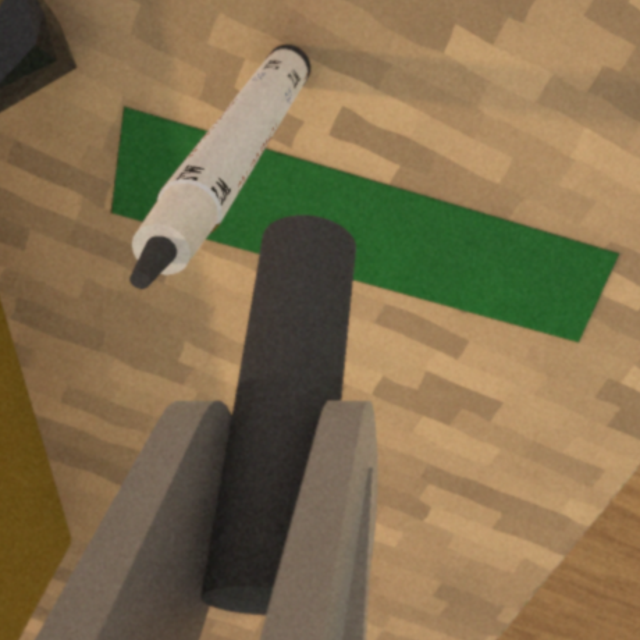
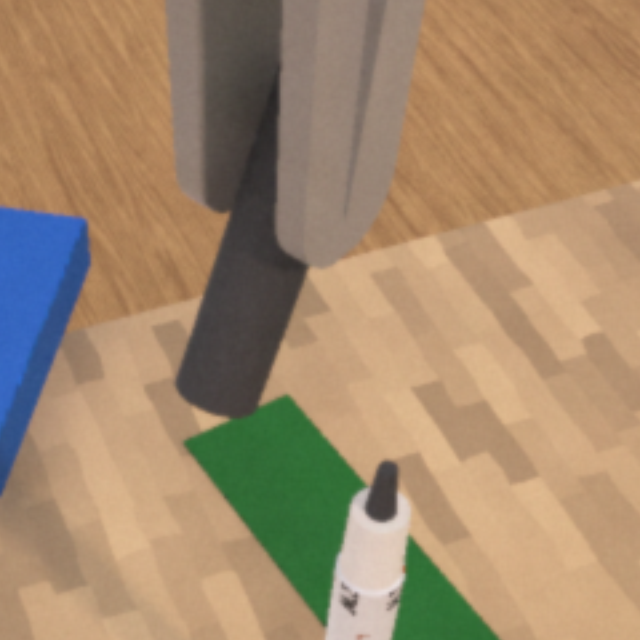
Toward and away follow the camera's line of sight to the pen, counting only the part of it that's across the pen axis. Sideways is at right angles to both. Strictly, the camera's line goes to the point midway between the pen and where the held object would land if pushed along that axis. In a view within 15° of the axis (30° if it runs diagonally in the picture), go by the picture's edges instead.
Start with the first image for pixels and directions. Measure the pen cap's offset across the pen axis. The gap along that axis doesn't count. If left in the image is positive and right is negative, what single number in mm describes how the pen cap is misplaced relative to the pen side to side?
-19 mm

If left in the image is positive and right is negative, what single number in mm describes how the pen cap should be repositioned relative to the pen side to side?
+19 mm

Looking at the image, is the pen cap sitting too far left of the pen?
No

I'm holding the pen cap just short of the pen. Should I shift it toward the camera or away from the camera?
I should shift it away from the camera.

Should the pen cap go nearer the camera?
No

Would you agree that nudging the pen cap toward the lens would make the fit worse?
Yes

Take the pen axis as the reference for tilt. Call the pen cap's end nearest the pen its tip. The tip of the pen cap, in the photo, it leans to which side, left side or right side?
left

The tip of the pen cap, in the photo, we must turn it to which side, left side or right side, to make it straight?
right

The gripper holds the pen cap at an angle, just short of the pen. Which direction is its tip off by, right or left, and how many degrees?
Left, 14 degrees

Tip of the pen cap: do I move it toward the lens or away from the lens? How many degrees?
Away from the lens, 23°

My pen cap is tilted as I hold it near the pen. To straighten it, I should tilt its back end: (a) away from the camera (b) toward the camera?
b
